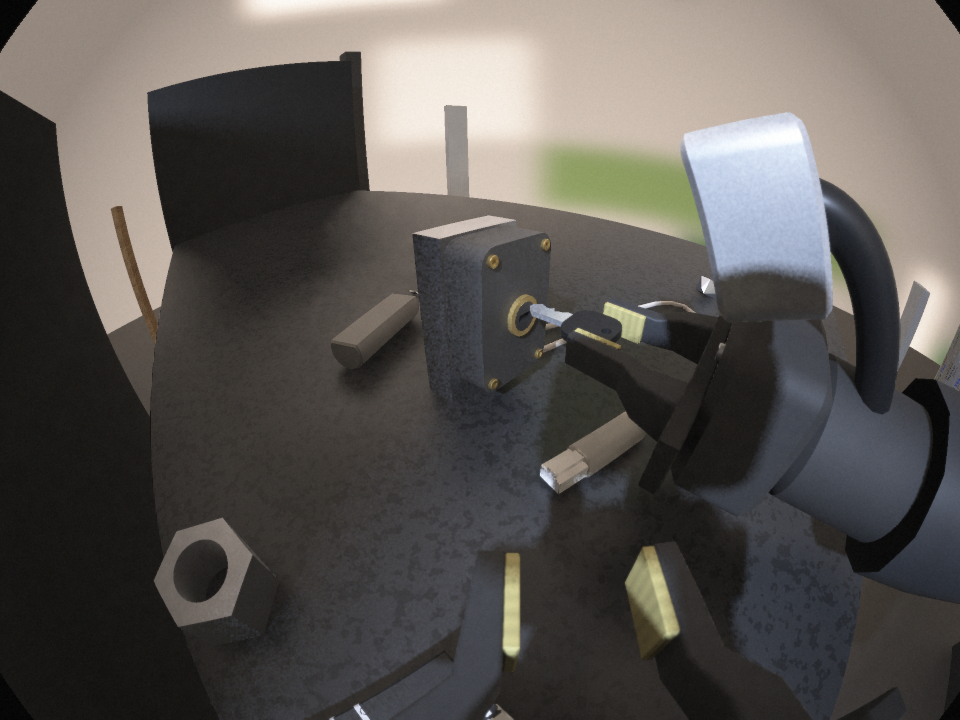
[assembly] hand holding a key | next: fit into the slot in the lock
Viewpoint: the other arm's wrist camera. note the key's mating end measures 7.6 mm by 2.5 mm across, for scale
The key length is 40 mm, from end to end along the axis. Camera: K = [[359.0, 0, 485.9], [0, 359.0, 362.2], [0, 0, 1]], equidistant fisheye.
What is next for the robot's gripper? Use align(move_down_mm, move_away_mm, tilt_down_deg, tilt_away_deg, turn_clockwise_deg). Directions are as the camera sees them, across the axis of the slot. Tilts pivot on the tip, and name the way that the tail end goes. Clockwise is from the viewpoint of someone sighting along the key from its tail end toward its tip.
align(4.5, 2.9, 1, 2, 6)
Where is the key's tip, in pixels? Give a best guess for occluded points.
x=531, y=307
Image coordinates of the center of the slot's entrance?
x=524, y=316
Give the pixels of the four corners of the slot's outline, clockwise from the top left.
x=519, y=316, x=530, y=310, x=530, y=316, x=519, y=322
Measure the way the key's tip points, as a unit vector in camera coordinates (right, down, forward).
[-0.70, -0.37, 0.61]
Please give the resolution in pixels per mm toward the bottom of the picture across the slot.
2.3
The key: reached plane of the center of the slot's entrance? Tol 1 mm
no
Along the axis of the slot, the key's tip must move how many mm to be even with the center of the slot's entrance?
3.5 mm
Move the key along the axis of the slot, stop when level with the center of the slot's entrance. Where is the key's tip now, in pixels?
x=525, y=305
